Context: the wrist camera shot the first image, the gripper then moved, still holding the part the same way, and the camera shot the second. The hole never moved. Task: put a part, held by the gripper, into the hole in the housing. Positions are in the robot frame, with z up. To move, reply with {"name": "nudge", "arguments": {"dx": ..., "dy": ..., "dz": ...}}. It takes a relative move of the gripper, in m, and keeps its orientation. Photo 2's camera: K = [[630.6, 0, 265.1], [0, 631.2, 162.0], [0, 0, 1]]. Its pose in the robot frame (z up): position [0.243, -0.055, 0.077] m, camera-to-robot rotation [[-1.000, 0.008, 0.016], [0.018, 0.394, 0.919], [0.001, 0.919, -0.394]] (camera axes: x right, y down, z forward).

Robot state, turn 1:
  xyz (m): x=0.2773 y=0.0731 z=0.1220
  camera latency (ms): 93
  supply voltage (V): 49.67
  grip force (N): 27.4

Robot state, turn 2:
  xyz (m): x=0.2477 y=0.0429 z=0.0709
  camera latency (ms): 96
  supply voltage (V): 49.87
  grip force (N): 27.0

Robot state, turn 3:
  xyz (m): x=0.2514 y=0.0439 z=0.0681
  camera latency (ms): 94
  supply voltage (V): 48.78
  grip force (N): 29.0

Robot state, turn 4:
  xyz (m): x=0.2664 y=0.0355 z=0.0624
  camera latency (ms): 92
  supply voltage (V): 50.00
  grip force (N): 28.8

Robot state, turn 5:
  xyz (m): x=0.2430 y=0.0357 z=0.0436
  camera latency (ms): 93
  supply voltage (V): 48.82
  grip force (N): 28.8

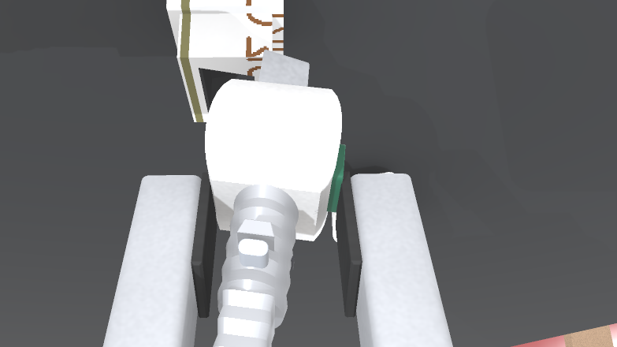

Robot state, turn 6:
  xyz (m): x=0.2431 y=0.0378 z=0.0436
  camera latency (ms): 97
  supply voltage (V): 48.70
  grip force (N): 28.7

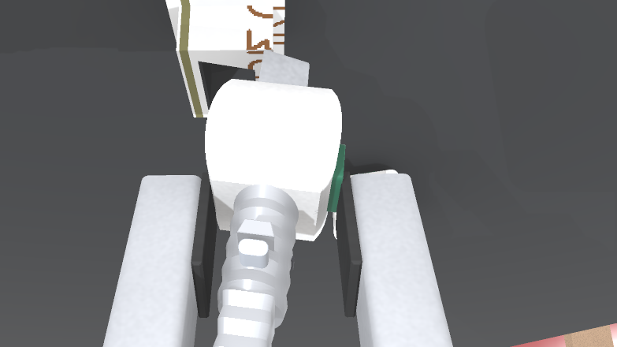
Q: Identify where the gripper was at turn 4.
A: x=0.2664 y=0.0355 z=0.0624
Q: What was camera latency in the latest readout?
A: 97 ms
